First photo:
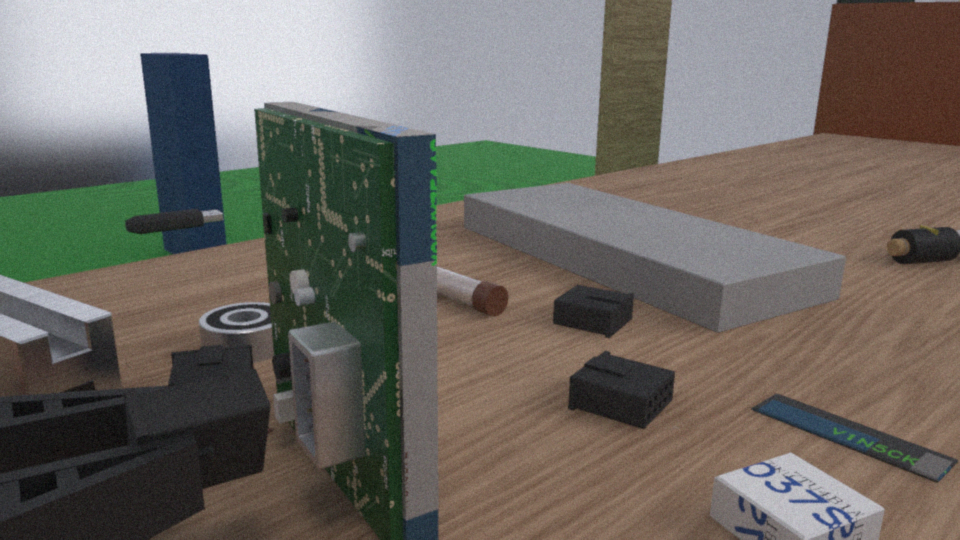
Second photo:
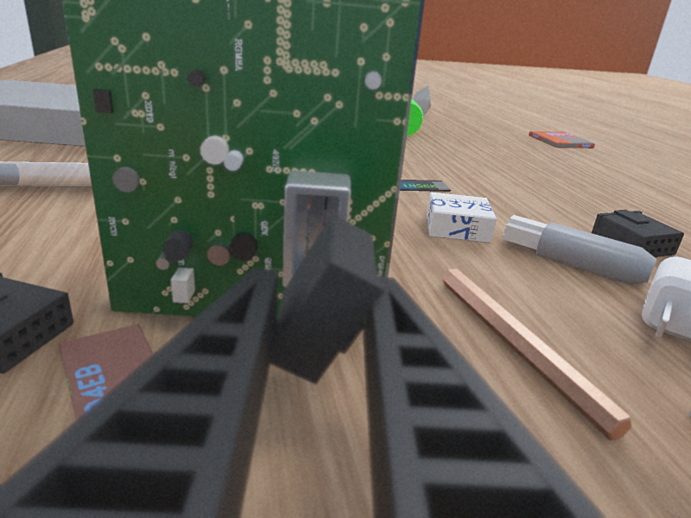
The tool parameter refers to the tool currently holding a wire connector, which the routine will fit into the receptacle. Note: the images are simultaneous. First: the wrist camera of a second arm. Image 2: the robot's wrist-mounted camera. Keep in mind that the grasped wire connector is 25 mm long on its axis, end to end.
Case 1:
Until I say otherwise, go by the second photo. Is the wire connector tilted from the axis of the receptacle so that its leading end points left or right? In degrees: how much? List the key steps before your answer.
Leading end at (326, 265)
20 mm back along its center line: (323, 312)
If it were straight, that would be at (323, 312)
The difference has a component of 0.0 px left
At about 5.08 px/mm, that's 0.0 / 5.08 = 0.0 mm
Its back end leans asin(0.0 / 20) = 0° that way
Answer: 0°
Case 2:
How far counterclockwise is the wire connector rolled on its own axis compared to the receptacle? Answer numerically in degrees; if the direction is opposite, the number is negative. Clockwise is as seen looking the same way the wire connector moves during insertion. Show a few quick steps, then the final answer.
Across its leading end, its midline runs from (305, 254) to (346, 275)
Matched to the receptacle, that would run from (303, 263) to (349, 266)
So it's rolled about 26° clockwise
Answer: -26
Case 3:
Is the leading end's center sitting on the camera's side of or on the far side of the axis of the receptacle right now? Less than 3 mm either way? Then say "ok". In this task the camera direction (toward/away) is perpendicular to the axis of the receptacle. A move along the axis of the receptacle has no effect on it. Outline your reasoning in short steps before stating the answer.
The second photo: leading end at (326, 265), receptacle at (315, 241)
The first photo: leading end at (259, 421), receptacle at (303, 399)
Let g be the gap along the axis, d the offset away from the second photo's camera, and s the offset to the right in the second photo
s ≈ 3.2 mm
In the second photo it looks 5.3 mm out along the axis: 0.42 g + 0.91 d - 0.03 s = 5.3
In the first photo it looks 9.9 mm out along the axis: 0.96 g + 0.13 d - 0.24 s = 9.9
Solving: g = 11.0 mm, d = 0.9 mm
Answer: ok
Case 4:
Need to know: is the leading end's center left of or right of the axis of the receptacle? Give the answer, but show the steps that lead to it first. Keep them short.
Leading end at (326, 265), receptacle at (315, 241)
Gap along the axis ≈ 11.0 mm
Pushed straight in, it lands at (327, 245)
Its miss has a component of 12.9 px right
Scale that way ≈ 3.98 px/mm
Offset = 12.9 / 3.98 = 3.2 mm
Answer: Right
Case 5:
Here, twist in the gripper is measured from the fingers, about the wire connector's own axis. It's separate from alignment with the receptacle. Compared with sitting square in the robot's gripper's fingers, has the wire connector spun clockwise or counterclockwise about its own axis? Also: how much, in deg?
26° clockwise
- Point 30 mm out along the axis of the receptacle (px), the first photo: (162, 434)
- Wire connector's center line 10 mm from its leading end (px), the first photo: (211, 433)
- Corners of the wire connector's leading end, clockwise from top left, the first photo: (255, 365), (271, 405), (263, 473), (248, 435)
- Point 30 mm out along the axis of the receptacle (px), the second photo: (307, 305)
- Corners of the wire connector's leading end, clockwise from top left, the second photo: (332, 212), (373, 235), (321, 312), (281, 293)
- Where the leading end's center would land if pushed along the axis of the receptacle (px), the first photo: (308, 408)
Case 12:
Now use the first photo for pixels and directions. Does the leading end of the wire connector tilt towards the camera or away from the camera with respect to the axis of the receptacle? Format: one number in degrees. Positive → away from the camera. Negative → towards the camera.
0
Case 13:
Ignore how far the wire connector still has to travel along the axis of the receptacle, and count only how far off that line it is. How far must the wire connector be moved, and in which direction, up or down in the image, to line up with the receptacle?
2.3 mm up
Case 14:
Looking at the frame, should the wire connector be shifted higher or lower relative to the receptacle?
Higher
